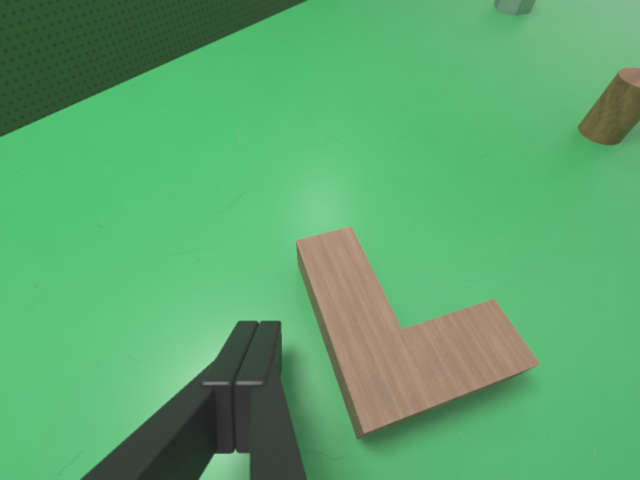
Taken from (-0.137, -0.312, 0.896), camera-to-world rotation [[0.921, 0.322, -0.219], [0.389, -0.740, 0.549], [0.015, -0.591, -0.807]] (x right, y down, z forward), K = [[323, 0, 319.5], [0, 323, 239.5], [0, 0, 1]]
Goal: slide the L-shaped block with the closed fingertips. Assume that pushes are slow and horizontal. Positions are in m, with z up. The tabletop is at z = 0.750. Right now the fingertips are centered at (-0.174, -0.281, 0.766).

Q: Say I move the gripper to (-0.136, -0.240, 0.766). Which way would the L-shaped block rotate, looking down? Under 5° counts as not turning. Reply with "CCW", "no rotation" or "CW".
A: CW

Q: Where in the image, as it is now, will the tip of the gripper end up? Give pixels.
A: (380, 293)

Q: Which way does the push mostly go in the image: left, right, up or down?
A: right
